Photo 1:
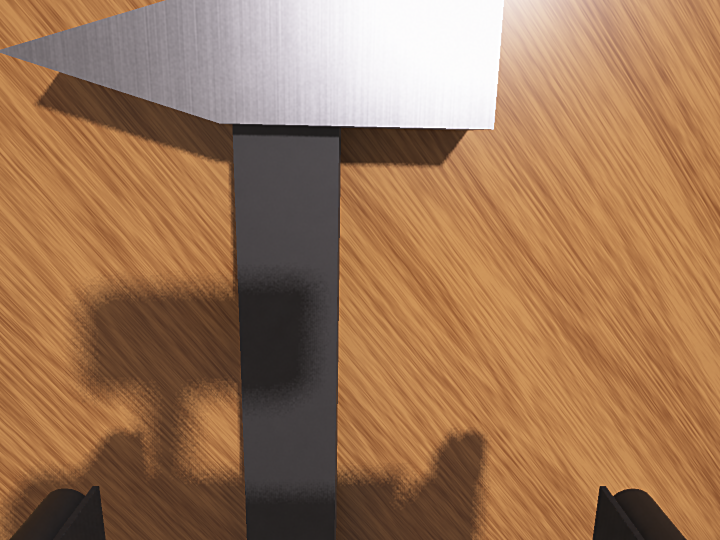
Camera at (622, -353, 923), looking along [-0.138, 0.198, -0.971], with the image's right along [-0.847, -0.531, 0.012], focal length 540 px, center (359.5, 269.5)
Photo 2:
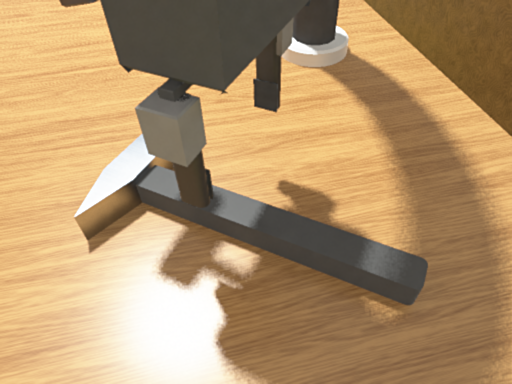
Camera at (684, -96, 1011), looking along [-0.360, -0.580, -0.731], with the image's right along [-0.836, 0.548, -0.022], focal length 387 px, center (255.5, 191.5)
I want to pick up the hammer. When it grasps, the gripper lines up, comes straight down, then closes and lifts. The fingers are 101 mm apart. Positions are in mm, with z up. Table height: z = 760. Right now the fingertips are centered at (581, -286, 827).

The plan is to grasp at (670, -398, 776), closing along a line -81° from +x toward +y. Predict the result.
A finger hits the hammer on the way in.
